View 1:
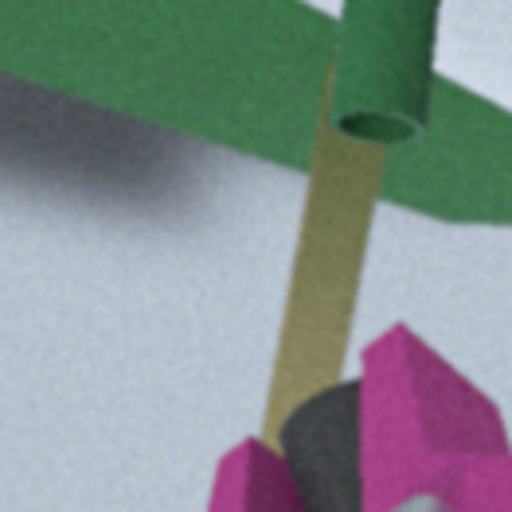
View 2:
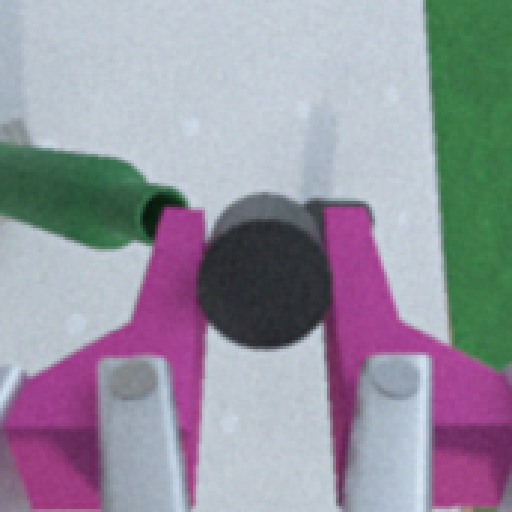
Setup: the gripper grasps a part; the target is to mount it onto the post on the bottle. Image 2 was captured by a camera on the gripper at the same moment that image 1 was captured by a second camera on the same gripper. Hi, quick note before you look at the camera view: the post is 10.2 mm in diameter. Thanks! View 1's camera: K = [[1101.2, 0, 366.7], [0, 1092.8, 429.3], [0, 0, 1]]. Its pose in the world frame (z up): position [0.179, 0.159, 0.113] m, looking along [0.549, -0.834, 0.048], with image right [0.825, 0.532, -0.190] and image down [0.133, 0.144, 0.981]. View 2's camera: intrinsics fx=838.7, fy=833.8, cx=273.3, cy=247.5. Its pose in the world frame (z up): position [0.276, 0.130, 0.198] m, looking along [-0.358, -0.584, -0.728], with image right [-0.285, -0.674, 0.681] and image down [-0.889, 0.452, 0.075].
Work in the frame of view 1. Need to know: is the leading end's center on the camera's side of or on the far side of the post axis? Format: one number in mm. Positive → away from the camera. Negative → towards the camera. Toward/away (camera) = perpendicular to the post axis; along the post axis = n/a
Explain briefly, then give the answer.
View 1: leading end at (347, 414), post at (377, 128)
View 2: leading end at (264, 247), post at (163, 217)
Let g be the gap along the axis, d the offset away from view 1's camera, and s the offset to the right in view 1
s ≈ 0.1 mm
In view 1 it looks 27.7 mm out along the axis: 0.94 g + 0.34 d = 27.7
In view 2 it looks 0.7 mm across the axis (down is positive): -0.94 d - 0.35 s = 0.7
Solving: g = 29.8 mm, d = -0.8 mm
=> -0.8
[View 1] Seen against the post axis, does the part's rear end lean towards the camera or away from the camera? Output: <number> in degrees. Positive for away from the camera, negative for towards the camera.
-23
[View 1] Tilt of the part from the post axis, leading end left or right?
Left
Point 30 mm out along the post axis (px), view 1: (346, 417)
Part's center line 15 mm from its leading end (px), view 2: (265, 273)
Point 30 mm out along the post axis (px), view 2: (269, 243)
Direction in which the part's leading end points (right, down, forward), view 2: [-0.01, -0.20, 0.98]
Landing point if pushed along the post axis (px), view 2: (160, 221)
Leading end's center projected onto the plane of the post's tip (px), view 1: (379, 125)
